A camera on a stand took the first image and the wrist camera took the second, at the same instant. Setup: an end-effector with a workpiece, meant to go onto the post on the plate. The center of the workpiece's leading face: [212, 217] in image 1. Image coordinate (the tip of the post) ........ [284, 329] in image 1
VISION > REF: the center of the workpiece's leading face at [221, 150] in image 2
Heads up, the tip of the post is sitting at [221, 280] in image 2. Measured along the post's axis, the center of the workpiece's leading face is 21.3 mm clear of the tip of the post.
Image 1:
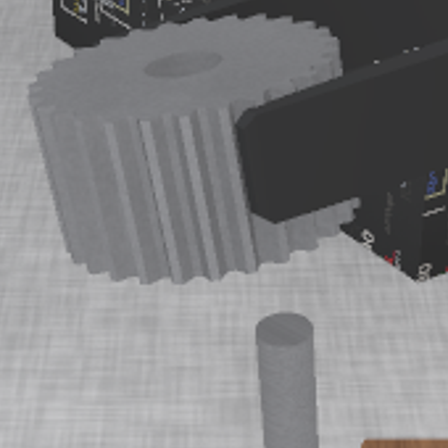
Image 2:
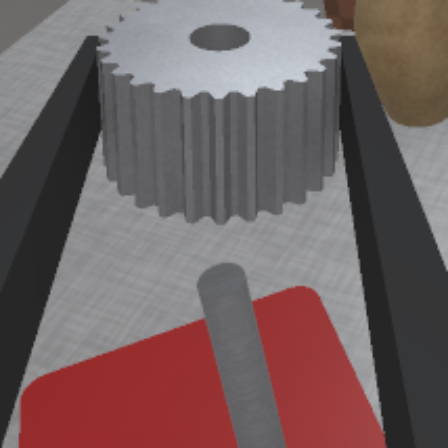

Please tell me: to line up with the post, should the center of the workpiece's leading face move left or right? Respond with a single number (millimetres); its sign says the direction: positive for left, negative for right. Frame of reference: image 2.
5.6
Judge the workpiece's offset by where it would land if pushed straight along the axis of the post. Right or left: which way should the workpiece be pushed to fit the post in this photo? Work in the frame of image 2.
It should be pushed to the left.
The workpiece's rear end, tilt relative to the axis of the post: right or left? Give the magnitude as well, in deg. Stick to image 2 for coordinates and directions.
11° right
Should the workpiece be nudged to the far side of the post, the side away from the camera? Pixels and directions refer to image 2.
No
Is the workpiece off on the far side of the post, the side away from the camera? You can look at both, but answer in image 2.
Yes
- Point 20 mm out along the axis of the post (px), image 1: [277, 219]
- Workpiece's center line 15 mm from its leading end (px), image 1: [193, 119]
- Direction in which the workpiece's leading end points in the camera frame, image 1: [0.12, 0.83, 0.54]
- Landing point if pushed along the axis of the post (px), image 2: [244, 245]
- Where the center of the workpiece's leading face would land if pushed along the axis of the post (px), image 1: [224, 335]
